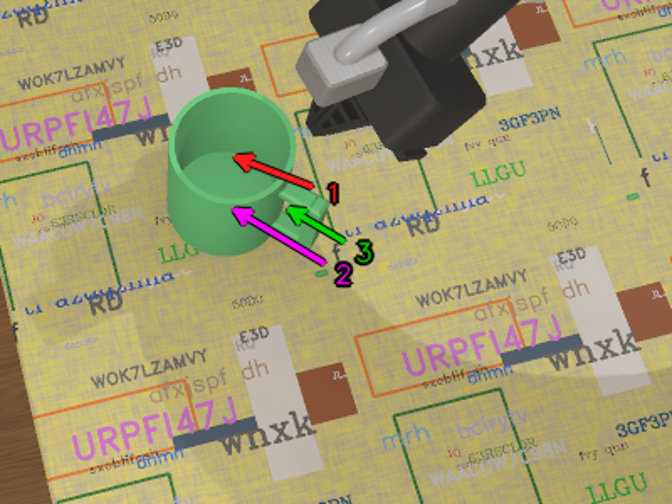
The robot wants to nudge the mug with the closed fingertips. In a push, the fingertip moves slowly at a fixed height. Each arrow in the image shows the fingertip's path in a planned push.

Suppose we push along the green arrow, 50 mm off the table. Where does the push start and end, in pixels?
From [342, 240] to [290, 209]

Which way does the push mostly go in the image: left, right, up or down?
left

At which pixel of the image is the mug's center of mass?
[236, 183]

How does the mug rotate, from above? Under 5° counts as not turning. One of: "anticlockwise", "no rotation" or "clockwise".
no rotation
